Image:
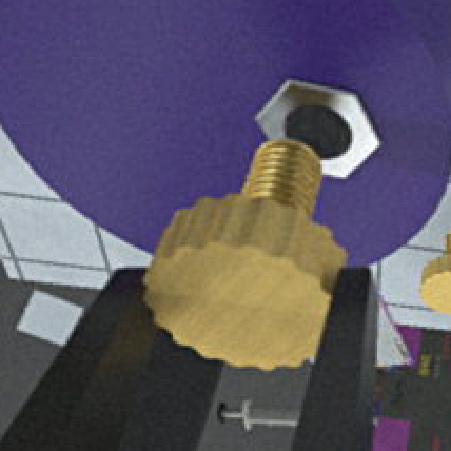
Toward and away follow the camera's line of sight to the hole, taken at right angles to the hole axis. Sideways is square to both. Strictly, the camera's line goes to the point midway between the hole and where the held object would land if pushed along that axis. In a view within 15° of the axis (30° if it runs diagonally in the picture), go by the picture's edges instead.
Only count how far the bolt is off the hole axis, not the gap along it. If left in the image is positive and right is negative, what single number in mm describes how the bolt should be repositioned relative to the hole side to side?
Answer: -3 mm
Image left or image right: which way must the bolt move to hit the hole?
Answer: Image right
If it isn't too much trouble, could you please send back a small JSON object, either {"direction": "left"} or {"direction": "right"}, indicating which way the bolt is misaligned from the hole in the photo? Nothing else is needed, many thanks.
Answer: {"direction": "left"}
